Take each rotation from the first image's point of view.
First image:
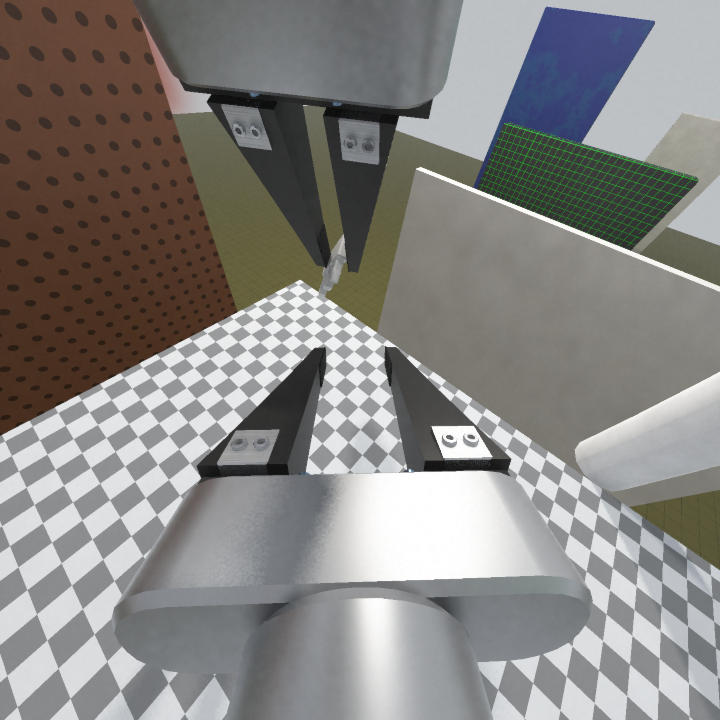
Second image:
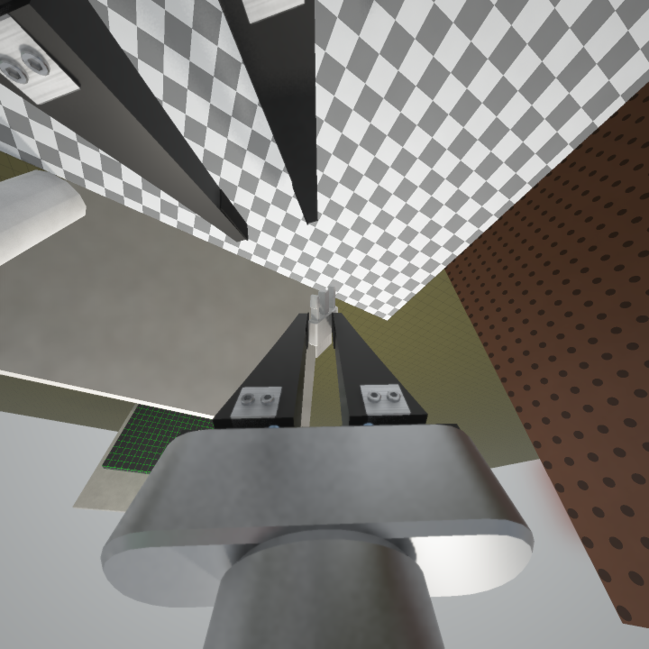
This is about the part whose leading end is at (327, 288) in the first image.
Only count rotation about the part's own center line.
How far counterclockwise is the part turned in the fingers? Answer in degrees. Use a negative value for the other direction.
-30
